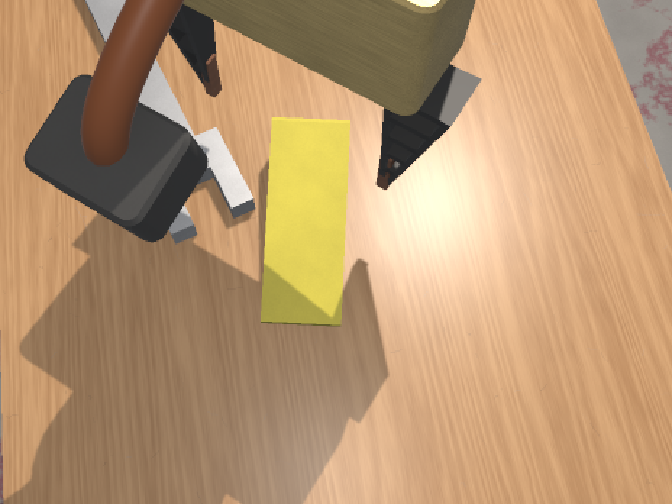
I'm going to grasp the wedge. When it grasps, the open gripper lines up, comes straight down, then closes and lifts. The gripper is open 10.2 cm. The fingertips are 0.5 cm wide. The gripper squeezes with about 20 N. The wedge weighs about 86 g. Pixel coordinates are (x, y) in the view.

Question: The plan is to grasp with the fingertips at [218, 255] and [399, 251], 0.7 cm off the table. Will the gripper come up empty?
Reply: No
